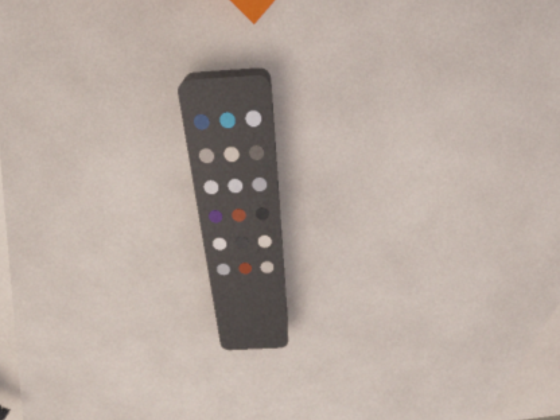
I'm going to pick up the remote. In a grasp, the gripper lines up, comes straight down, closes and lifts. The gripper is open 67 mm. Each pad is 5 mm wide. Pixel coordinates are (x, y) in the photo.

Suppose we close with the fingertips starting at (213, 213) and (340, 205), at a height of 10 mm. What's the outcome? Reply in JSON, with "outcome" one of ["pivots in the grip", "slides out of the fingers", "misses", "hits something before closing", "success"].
{"outcome": "hits something before closing"}
